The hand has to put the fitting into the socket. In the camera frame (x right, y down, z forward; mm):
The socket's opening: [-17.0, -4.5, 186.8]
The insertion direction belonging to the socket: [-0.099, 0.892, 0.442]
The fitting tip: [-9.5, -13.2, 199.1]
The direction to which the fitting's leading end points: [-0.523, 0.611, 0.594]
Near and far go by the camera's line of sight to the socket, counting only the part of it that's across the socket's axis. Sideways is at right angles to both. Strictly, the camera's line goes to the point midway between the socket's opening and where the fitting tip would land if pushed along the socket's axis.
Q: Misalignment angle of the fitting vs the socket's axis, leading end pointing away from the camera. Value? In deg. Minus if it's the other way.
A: 18
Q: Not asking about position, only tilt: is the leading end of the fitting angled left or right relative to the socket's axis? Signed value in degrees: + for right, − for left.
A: -26
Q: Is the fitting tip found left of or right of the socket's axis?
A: Right
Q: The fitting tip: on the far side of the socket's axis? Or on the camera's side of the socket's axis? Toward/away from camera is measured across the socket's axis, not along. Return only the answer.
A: Far side
